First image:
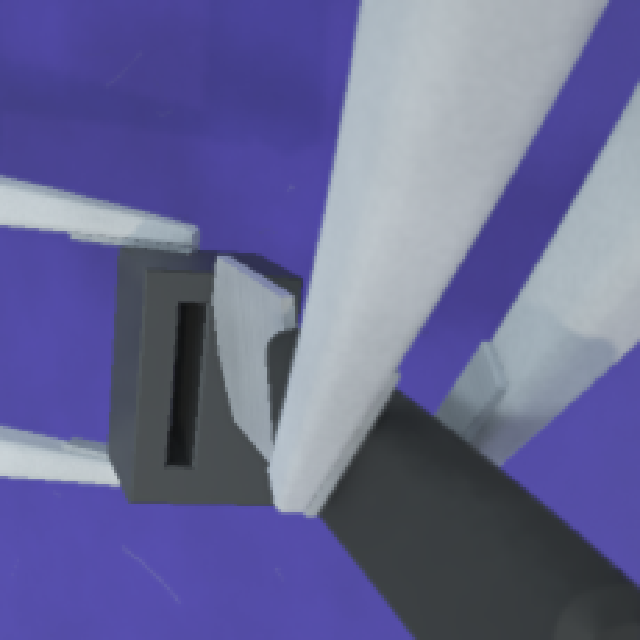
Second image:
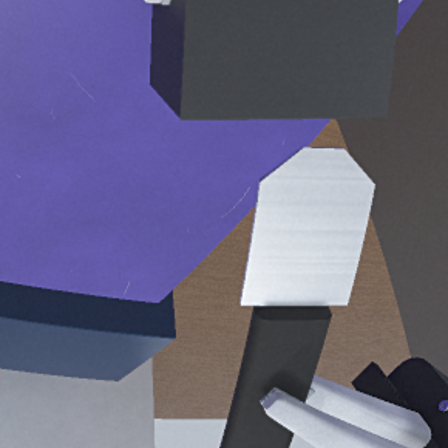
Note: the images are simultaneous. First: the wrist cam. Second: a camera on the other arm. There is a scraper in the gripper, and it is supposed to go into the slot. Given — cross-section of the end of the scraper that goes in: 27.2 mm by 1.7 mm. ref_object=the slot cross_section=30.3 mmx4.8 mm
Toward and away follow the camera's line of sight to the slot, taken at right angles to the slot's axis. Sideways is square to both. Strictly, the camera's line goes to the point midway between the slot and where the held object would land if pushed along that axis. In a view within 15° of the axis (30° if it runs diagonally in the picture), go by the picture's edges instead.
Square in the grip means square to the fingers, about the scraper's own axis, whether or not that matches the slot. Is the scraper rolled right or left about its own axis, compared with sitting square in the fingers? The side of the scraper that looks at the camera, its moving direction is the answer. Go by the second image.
Left
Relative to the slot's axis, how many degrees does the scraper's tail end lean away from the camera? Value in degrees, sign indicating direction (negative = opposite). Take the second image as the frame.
0
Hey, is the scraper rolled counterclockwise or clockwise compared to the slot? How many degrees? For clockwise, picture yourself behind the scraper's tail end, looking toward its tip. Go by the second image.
11° counterclockwise
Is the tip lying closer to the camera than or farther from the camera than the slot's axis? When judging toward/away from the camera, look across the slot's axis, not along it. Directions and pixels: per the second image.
Farther
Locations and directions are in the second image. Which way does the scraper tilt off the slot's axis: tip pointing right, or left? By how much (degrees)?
0°
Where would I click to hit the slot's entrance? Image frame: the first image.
(187, 387)
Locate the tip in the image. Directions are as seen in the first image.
(218, 328)
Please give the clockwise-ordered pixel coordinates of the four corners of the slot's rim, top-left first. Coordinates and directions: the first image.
(180, 303), (207, 305), (192, 466), (167, 466)
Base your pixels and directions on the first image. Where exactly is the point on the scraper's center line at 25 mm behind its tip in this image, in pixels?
(262, 367)
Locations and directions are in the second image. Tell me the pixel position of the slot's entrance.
(277, 107)
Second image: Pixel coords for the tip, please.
(323, 147)
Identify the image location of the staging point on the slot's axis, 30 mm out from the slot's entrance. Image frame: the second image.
(259, 242)
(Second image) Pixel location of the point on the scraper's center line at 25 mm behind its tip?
(306, 251)
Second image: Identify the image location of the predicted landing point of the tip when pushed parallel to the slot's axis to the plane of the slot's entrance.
(329, 105)
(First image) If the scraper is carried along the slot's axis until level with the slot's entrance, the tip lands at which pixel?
(204, 315)
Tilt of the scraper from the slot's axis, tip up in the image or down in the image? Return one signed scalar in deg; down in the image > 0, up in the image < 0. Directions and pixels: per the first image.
0
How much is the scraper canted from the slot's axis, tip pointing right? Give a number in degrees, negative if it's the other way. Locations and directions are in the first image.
0
